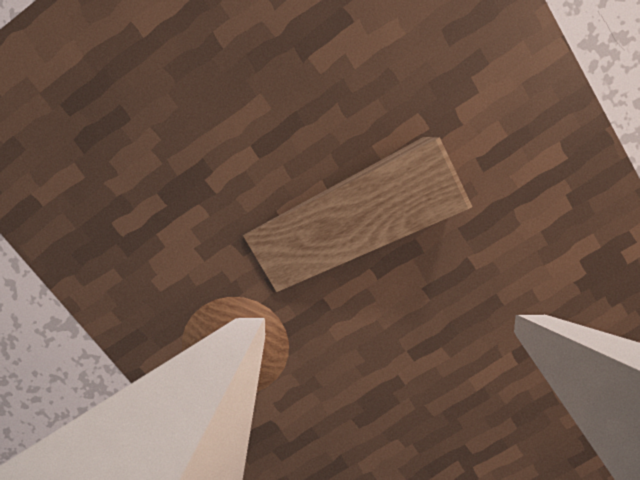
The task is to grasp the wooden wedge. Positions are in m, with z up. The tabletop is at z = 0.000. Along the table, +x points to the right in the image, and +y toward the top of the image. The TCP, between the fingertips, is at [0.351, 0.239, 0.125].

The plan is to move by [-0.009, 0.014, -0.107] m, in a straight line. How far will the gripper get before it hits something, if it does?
About 0.101 m

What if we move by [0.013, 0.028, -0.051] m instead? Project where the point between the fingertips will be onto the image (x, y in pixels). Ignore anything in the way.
[405, 194]

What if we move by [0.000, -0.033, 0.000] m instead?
[386, 434]
